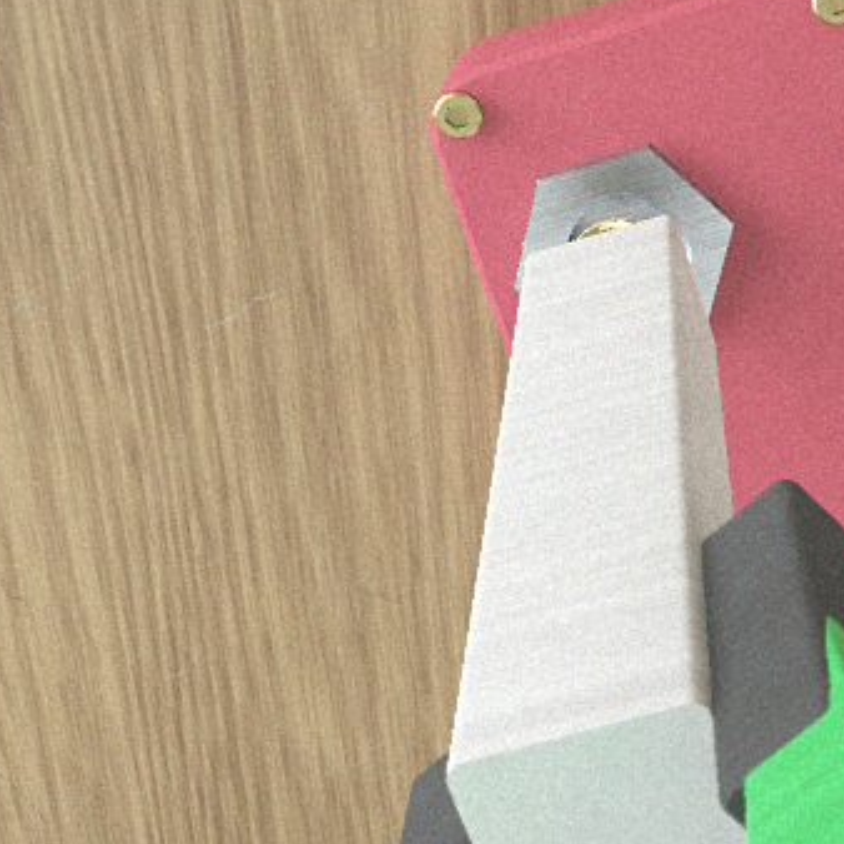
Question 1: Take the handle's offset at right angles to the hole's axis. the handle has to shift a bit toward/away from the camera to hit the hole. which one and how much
away, 2.1 mm
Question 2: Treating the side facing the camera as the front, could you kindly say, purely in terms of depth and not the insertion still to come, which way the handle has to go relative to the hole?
Toward the back
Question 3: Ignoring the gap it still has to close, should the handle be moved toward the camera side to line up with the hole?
No
